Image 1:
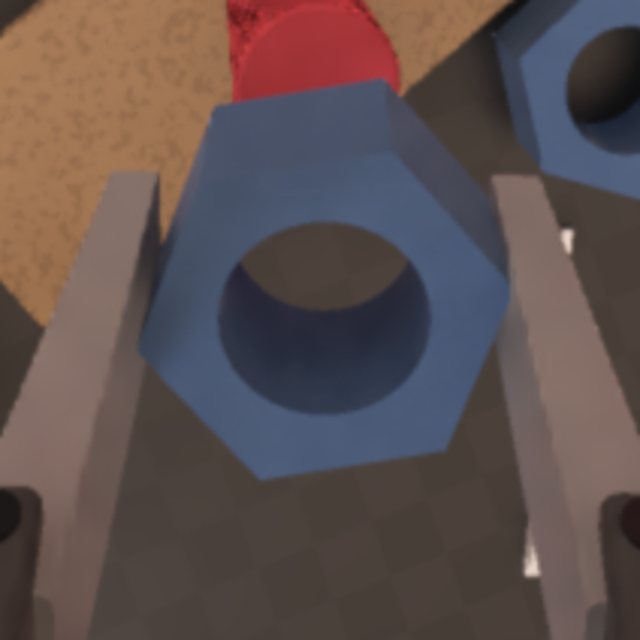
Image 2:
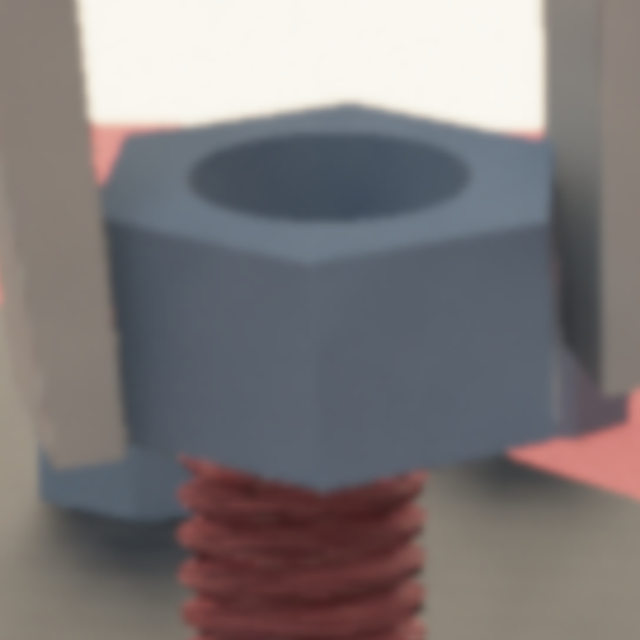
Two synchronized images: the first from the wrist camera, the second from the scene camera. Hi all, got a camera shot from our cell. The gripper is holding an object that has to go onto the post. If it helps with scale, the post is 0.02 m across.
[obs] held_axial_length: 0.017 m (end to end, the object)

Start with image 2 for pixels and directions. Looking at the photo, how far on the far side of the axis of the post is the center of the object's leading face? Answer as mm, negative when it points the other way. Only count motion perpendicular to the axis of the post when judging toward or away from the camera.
-13.0
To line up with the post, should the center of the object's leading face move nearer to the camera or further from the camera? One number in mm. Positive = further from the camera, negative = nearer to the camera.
13.0
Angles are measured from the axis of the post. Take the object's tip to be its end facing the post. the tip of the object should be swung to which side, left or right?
left
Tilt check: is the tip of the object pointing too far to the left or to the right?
right
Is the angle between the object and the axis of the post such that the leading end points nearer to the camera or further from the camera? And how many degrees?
Further, 10°
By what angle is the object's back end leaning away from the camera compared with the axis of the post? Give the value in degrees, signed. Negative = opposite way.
-10
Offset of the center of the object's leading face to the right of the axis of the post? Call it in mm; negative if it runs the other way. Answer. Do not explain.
3.2
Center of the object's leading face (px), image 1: (324, 225)
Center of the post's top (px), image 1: (319, 88)
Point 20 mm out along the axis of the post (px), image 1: (338, 142)
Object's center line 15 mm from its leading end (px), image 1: (324, 307)
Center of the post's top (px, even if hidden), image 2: (302, 442)
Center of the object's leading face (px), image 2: (345, 395)
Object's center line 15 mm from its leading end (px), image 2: (332, 202)
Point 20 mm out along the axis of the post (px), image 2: (299, 185)
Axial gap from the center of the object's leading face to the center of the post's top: 6.4 mm
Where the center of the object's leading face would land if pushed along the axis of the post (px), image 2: (345, 480)
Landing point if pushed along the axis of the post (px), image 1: (318, 204)
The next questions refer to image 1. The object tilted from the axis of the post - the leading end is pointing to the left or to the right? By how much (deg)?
Right, 8°
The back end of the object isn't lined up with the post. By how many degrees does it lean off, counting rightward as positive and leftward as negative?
-8°
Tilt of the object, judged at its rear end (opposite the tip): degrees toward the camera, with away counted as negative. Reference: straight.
-7°
